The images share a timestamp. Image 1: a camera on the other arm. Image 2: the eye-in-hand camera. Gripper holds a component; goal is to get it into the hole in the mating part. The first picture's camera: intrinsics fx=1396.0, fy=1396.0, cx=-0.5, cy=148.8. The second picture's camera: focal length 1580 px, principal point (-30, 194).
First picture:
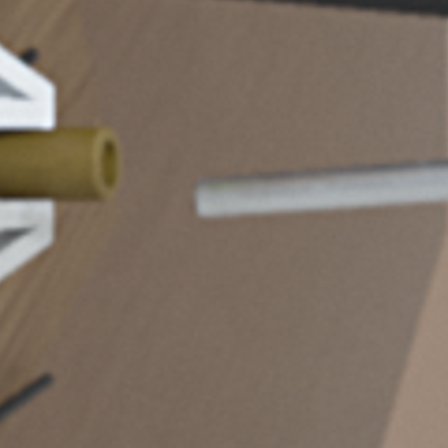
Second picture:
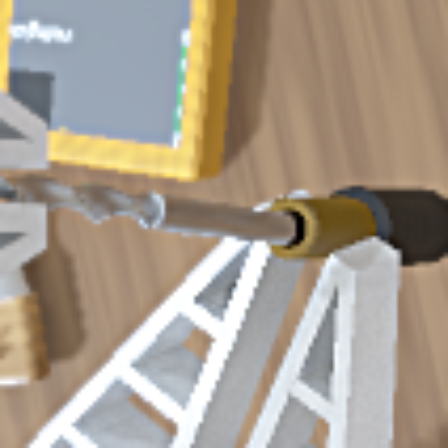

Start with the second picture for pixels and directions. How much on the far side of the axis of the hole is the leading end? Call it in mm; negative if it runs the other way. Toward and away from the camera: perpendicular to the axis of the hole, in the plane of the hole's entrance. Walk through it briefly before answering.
The second picture: leading end at (283, 229), hole at (288, 228)
The first picture: leading end at (197, 198), hole at (109, 164)
Let g be the gap along the axis, d the offset away from the second picture's camera, and s the offset downward in the second picture
s ≈ 0.1 mm
In the second picture it looks 0.6 mm out along the axis: 0.47 g + 0.88 d = 0.6
In the first picture it looks 9.2 mm out along the axis: 0.94 g - 0.18 d - 0.3 s = 9.2
Solving: g = 9.0 mm, d = -4.1 mm
Answer: -4.1
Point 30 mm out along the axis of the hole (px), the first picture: (397, 164)
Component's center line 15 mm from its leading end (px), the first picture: (341, 187)
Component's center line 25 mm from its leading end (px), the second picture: (163, 212)
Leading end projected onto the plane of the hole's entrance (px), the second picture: (318, 228)
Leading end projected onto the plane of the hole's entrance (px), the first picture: (116, 197)
